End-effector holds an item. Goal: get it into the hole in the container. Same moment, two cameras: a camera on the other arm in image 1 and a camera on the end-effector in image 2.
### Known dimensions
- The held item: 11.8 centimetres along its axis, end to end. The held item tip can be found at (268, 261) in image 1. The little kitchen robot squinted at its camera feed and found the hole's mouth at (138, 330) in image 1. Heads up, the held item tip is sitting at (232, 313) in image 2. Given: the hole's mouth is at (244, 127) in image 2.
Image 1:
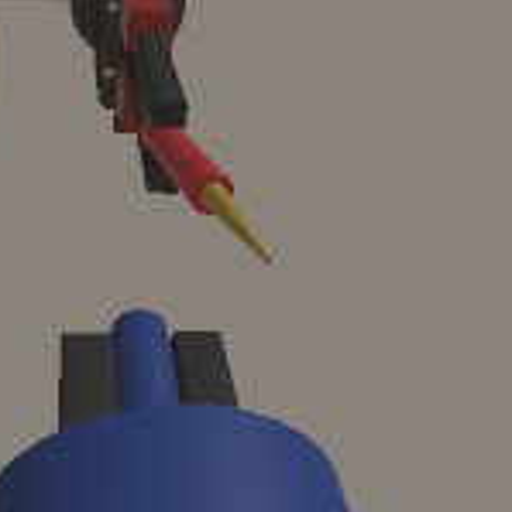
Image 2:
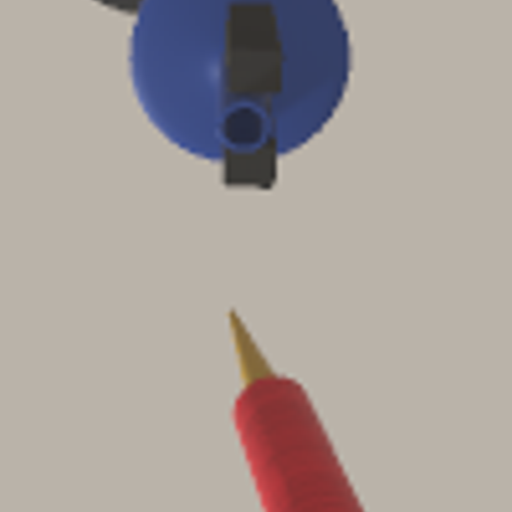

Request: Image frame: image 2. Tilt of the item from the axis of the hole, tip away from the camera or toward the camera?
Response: away

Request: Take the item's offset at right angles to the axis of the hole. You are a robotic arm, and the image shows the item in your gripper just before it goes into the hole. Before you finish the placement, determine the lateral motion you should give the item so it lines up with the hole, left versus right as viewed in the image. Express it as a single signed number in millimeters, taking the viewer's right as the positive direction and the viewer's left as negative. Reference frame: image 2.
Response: +4.0 mm

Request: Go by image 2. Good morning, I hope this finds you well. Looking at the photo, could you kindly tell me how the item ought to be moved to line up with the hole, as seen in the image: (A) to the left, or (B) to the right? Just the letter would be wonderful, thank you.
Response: B

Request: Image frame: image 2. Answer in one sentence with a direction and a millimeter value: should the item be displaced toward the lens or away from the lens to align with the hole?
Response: It should be displaced 32.8 mm toward the lens.

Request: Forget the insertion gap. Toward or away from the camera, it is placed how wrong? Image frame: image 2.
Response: Too far away from the camera

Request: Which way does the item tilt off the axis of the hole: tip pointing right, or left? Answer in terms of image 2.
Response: left

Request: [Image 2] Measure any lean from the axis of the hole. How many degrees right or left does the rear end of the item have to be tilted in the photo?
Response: 8° left.
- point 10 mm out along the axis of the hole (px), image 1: (135, 303)
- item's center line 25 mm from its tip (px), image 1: (236, 222)
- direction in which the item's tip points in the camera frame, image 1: [0.12, 0.34, -0.93]
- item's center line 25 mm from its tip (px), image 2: (251, 360)
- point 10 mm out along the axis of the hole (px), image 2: (245, 142)
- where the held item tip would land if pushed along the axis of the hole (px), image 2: (231, 263)
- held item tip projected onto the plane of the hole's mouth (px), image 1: (292, 322)
